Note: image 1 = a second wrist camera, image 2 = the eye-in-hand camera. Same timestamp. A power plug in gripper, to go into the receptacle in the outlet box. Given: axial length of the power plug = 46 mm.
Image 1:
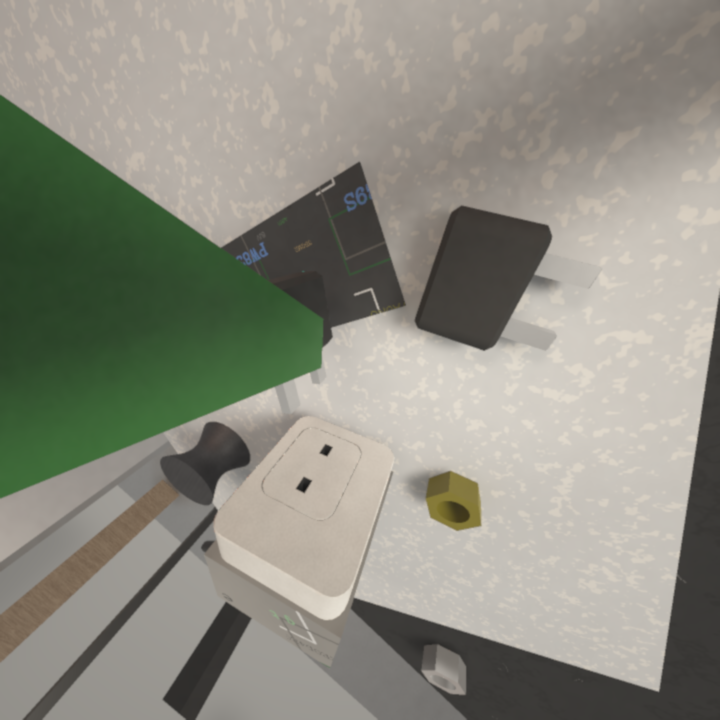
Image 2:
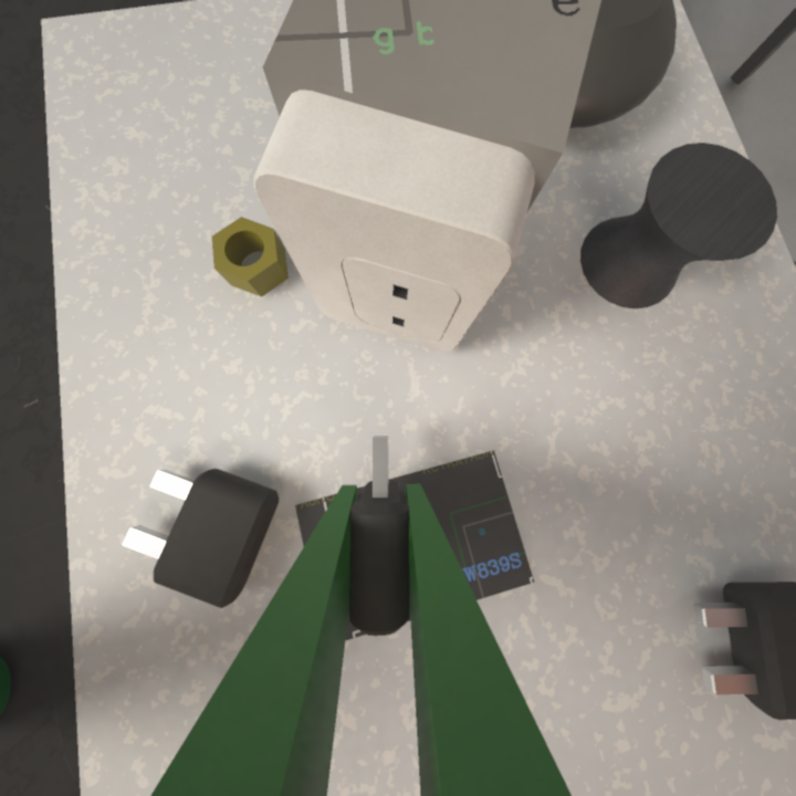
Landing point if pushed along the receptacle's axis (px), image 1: (303, 461)
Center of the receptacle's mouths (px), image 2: (399, 308)
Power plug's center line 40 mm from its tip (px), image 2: (381, 569)
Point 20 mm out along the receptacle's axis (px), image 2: (381, 363)
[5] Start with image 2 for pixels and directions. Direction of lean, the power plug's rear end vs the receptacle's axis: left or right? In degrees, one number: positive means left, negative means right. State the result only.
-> -17.2
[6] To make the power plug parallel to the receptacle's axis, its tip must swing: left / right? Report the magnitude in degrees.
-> Right, 17.2°
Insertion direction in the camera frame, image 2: [0.29, -0.95, 0.15]
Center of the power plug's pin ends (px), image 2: (381, 435)
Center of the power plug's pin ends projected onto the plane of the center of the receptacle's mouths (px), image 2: (419, 314)
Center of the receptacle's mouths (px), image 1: (315, 466)
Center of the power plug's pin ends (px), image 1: (307, 394)
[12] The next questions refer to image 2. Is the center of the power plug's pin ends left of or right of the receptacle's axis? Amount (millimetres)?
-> Right, 7 mm
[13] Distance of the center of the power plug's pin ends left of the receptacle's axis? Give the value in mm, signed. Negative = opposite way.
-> -7
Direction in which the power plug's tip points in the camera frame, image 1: [0.12, 0.90, 0.41]
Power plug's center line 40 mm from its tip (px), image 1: (283, 297)
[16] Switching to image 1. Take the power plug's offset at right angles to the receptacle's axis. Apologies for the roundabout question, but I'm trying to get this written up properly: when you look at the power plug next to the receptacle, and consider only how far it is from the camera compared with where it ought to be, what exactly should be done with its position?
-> Move it closer to the camera
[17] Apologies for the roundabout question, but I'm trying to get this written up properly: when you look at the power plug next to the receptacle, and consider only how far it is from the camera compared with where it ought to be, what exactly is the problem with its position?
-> It's too far from the camera
